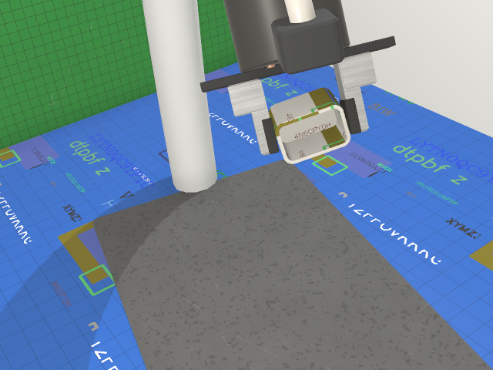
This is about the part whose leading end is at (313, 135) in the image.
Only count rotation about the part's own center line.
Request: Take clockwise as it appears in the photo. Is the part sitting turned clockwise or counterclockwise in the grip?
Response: counterclockwise

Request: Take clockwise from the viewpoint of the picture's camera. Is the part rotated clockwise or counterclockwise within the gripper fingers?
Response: counterclockwise

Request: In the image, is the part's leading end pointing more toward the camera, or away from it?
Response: toward

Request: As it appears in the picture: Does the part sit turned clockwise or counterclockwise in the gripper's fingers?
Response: counterclockwise
